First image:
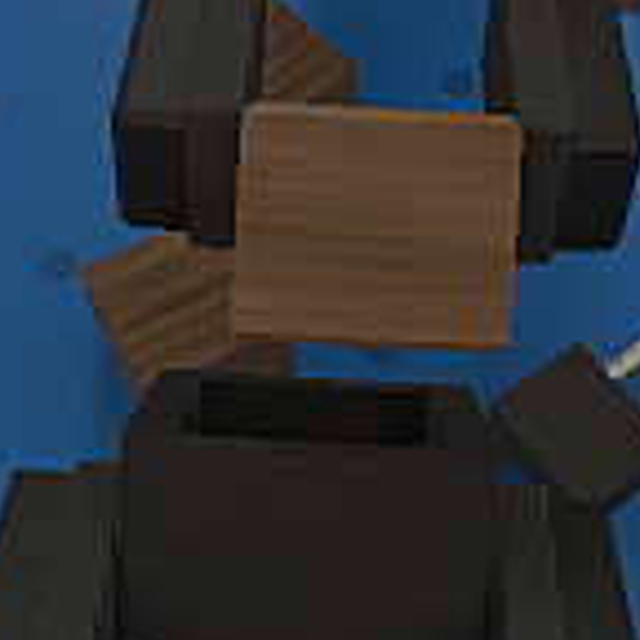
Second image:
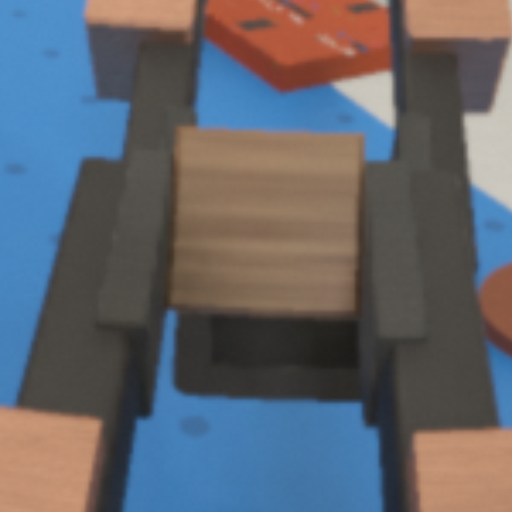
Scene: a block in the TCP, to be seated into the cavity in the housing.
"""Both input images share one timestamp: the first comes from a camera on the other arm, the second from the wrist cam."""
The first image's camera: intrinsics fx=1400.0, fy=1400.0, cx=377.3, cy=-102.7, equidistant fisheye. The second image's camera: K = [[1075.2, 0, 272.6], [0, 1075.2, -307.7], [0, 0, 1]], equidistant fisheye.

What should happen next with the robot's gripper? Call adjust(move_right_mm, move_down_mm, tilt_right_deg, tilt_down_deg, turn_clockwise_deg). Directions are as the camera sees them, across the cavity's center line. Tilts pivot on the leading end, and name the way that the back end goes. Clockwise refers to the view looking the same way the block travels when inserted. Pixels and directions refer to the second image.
adjust(4.7, 8.8, 0, 0, 0)

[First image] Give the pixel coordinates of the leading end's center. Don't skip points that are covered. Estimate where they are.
(366, 326)

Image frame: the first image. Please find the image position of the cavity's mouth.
(313, 412)

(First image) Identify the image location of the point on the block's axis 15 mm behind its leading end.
(374, 186)

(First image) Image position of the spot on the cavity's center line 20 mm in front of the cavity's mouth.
(323, 238)

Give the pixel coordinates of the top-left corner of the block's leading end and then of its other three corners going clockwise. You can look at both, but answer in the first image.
(254, 302), (472, 313), (498, 352), (240, 340)

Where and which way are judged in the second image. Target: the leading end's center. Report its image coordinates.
(266, 235)

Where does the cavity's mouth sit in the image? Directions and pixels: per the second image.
(293, 290)

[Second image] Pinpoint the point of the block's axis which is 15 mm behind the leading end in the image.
(266, 226)

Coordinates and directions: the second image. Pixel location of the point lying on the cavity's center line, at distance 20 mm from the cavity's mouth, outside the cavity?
(297, 286)

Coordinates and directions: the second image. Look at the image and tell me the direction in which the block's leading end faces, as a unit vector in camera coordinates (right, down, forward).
[-0.01, 0.55, 0.83]

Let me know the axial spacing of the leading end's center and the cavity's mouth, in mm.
11.7

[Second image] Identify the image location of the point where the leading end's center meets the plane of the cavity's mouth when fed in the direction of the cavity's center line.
(265, 240)

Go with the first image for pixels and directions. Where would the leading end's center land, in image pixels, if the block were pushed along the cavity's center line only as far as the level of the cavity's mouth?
(360, 432)

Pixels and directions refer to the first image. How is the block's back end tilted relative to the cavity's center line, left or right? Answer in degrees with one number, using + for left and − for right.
0.0
